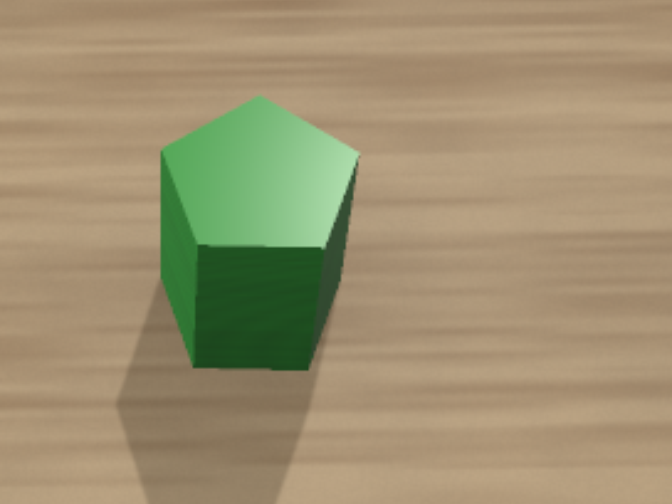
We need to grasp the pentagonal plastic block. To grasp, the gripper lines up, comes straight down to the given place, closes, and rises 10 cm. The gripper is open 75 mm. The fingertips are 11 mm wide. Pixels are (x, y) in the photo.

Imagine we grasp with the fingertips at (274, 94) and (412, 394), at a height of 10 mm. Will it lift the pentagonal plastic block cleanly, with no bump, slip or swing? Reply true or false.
false
